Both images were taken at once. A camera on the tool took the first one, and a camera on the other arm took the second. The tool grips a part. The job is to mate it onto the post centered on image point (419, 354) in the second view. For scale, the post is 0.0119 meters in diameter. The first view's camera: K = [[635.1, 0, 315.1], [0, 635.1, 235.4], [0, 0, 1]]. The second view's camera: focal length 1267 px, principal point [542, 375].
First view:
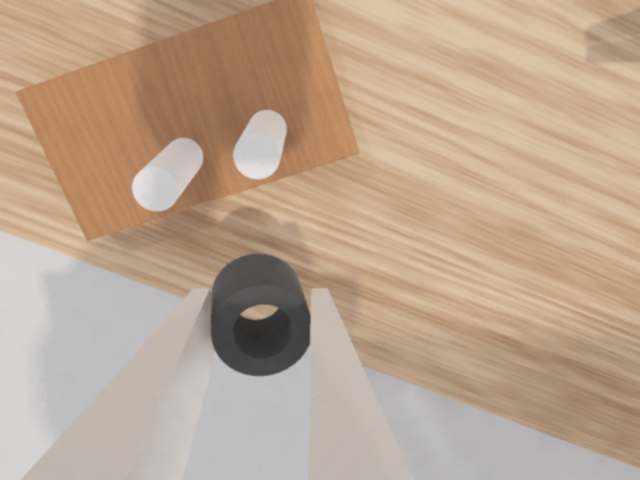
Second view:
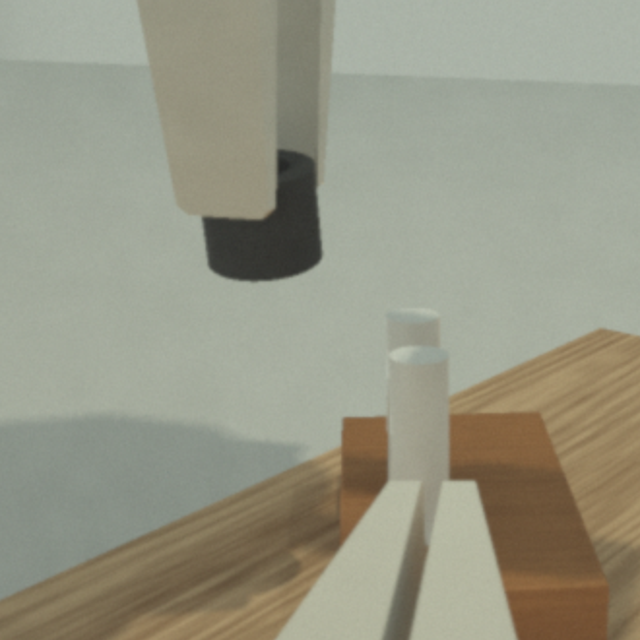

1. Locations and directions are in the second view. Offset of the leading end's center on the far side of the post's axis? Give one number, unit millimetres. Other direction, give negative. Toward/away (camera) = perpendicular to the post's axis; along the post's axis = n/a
9.5
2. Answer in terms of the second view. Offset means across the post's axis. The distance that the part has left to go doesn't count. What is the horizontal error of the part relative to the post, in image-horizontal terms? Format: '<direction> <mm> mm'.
left 29.3 mm
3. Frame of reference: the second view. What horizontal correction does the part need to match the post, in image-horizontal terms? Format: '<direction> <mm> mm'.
right 29.3 mm
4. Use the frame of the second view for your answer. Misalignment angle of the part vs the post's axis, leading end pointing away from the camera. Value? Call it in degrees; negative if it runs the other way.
8
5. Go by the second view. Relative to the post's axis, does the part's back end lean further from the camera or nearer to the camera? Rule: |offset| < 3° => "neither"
nearer
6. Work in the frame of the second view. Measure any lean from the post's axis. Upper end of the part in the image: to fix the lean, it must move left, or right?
right
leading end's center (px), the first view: [256, 295]
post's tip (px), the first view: [256, 156]
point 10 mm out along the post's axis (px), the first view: [253, 165]
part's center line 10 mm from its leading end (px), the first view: [259, 313]
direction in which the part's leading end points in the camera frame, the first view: [-0.15, -0.33, 0.93]
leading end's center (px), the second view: [265, 259]
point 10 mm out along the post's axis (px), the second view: [418, 306]
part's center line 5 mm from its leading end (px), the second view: [263, 236]
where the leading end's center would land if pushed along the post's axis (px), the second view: [270, 344]
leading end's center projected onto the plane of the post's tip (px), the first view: [262, 268]
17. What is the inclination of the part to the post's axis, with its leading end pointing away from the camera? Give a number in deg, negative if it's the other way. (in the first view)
3
